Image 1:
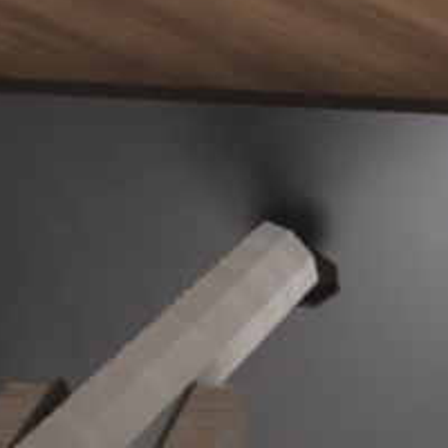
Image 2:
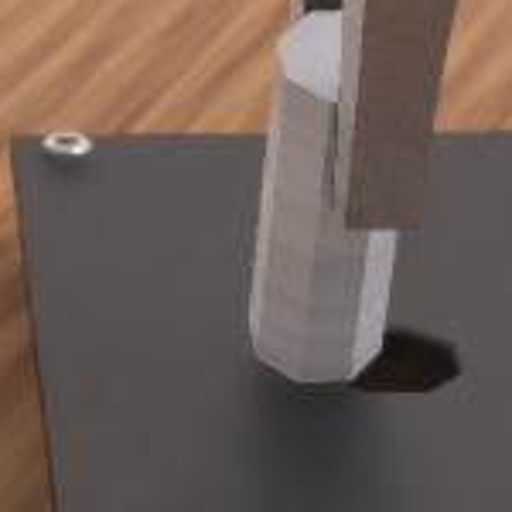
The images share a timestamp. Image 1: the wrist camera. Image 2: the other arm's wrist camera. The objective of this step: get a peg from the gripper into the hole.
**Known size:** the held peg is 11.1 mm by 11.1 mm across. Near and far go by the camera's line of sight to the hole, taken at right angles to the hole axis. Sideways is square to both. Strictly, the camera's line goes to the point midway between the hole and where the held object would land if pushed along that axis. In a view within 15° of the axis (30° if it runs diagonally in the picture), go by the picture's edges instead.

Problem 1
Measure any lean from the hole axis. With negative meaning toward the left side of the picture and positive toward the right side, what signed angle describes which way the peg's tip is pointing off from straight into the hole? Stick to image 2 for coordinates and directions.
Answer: -3°
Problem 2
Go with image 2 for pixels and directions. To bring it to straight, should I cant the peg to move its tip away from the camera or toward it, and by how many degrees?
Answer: Tip toward the camera, 21°
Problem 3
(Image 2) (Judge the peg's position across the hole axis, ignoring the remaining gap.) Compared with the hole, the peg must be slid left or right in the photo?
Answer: Right
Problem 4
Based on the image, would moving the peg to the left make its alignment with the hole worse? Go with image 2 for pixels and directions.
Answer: Yes
